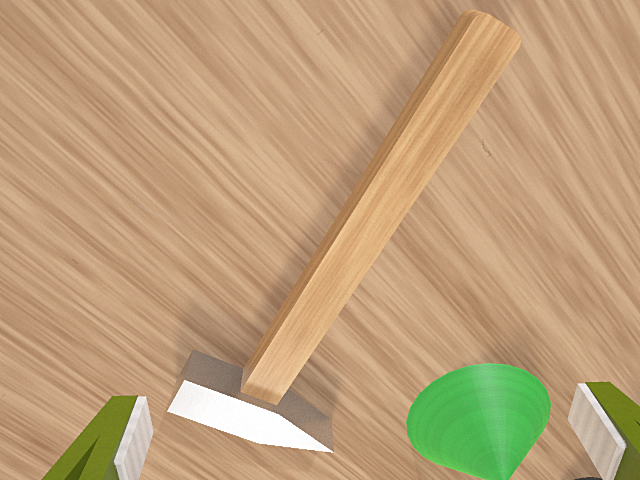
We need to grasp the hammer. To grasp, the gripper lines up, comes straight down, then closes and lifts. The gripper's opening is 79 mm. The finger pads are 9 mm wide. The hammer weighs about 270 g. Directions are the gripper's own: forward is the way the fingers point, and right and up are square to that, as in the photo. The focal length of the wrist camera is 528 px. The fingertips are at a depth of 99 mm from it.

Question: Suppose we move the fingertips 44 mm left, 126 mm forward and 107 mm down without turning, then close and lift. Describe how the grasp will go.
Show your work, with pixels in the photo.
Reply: Open fingertips: (158, 382) and (320, 377)
Their height above the table: 6 mm
Way in: clear.
The fingers overlap it by 15 mm from their tips.
Width at the pads: 56 mm
Once gripped, the pads press on it about 25° from head-on.
Weight: about 270 g
Center of mass: (257, 384), 12 mm horizontally from the middle of where it's gripped
The pads can hold that.
Answer: It's held firmly, and lifts cleanly.
